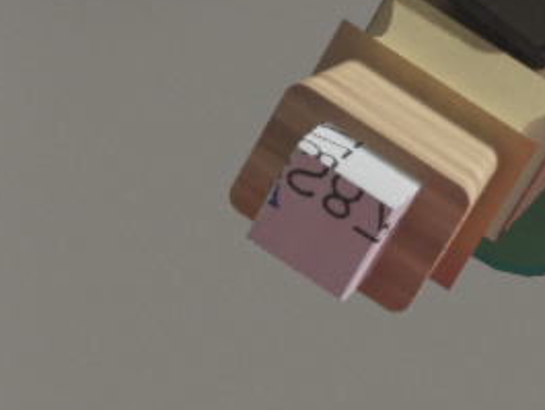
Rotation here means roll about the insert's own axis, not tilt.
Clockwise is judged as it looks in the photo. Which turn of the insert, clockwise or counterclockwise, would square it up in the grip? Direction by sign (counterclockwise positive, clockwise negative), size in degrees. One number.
-5
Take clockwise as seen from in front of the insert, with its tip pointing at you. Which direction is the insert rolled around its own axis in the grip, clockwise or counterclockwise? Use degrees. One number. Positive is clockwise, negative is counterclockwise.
-5
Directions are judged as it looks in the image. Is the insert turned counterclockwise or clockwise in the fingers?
Counterclockwise
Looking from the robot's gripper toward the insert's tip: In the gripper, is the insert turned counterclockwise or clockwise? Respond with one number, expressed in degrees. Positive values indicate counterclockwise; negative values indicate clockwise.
-5
